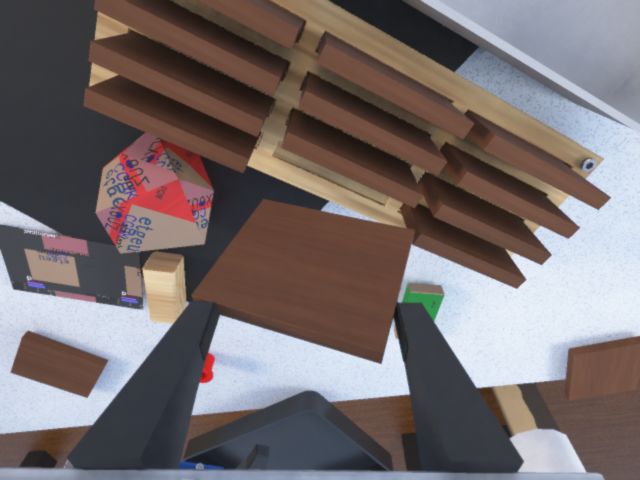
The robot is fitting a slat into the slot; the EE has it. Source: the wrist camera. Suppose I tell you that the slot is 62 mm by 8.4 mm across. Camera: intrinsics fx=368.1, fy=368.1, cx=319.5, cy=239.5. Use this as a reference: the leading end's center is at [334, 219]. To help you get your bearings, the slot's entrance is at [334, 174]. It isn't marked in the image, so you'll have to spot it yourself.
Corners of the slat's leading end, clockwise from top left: [263, 198], [414, 229], [412, 242], [265, 211]
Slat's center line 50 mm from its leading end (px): [282, 325]
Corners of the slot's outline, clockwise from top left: [278, 140], [393, 192], [385, 206], [271, 156]
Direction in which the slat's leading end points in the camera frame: [0.34, -0.66, 0.67]
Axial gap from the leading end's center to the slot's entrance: 43.7 mm
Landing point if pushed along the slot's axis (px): [332, 173]

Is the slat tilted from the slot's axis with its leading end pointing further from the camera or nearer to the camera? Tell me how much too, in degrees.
Nearer, 9°

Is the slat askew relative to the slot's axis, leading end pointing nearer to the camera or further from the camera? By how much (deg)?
Nearer, 9°

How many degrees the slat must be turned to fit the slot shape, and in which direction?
25° clockwise

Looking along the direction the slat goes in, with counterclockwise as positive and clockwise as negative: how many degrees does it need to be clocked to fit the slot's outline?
-25°

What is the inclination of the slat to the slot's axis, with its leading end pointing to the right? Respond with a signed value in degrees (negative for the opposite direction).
+20

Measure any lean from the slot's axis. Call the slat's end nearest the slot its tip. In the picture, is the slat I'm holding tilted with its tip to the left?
No
